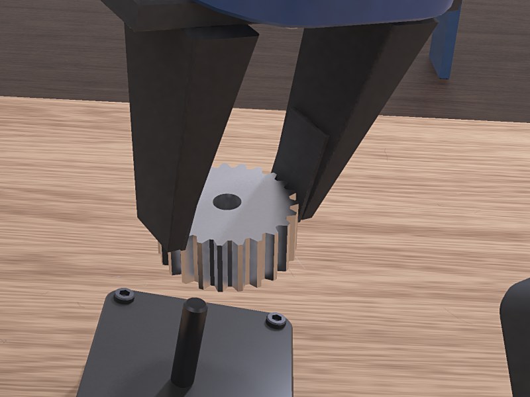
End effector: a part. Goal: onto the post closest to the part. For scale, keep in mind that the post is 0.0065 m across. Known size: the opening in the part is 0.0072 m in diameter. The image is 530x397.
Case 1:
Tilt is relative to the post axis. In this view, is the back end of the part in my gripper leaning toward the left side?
Yes
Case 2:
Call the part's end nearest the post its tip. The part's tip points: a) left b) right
b
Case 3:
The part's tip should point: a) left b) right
a
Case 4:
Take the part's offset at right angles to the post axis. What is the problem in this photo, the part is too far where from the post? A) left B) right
B
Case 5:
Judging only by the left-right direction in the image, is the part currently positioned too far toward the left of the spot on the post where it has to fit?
No
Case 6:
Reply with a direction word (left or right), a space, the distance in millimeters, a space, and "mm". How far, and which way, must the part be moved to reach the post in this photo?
left 5 mm
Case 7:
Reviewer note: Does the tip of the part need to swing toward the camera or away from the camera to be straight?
The tip needs to swing 6.9° toward the camera.
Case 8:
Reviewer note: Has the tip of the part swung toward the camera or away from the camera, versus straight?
The tip has swung 6.9° away from the camera.
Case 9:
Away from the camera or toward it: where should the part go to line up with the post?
Toward it
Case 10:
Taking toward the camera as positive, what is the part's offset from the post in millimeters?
-5 mm
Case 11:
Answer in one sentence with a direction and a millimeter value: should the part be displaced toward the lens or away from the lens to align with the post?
It should be displaced 5 mm toward the lens.
